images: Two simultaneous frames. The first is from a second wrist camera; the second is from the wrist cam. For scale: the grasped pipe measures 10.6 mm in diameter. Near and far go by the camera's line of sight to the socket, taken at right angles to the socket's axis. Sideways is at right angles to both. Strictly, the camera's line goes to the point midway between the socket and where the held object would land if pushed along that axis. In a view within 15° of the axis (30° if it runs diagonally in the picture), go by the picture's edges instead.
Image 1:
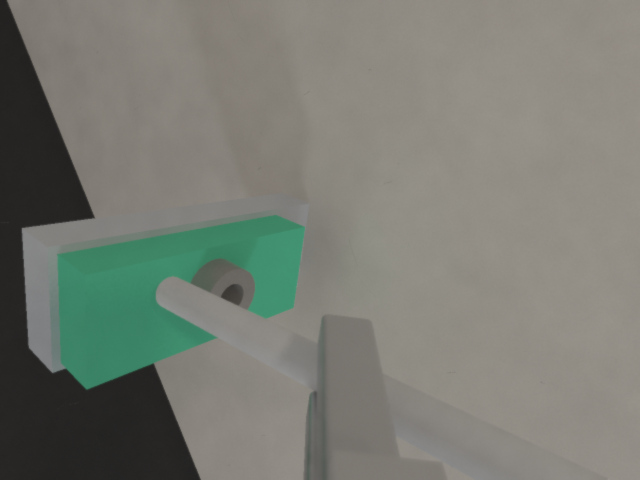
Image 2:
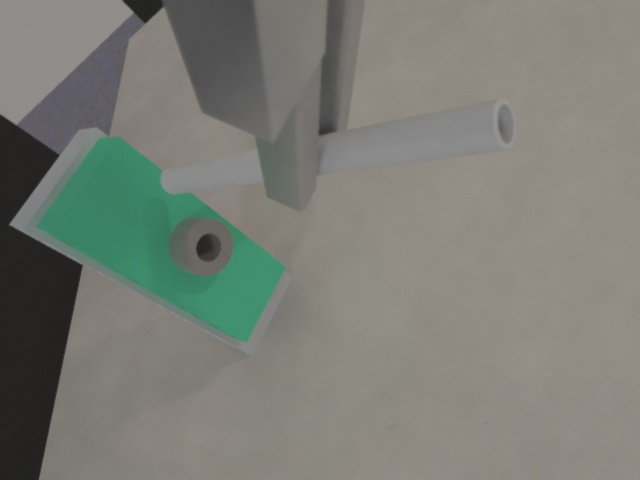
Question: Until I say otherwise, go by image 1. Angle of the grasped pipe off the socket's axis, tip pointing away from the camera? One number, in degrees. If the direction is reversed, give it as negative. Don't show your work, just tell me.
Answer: 6
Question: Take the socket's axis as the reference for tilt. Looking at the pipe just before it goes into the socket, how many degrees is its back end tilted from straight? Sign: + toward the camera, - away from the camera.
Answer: +6°
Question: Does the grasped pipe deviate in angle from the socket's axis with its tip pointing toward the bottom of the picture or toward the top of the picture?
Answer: Down
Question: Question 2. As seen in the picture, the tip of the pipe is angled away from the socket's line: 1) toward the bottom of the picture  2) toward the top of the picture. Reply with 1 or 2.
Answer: 1
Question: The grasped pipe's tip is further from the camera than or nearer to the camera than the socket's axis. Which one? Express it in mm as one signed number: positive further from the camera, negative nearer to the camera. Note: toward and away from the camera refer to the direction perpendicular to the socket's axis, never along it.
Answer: -31.6
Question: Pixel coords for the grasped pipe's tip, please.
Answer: [170, 292]
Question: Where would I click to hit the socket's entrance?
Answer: [231, 298]
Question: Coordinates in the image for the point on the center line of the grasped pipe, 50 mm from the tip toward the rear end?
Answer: [274, 345]
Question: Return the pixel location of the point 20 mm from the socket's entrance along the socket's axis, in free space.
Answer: [267, 319]
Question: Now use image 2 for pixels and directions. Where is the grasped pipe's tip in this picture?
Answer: [173, 180]
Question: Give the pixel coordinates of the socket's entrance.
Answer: [208, 247]
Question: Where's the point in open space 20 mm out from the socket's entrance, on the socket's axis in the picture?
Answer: [236, 253]
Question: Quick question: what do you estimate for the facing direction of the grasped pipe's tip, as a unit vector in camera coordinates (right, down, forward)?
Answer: [-0.73, 0.01, 0.69]
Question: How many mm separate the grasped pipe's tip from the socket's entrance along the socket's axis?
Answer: 3.7 mm
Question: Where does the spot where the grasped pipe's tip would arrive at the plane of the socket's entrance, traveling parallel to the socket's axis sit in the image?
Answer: [168, 180]
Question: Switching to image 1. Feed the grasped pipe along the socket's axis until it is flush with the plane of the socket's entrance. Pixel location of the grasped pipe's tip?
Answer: [163, 287]
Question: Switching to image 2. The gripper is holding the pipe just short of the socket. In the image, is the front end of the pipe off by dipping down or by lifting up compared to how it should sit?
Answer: down
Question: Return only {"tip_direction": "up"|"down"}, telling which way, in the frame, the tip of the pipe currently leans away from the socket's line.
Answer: {"tip_direction": "down"}
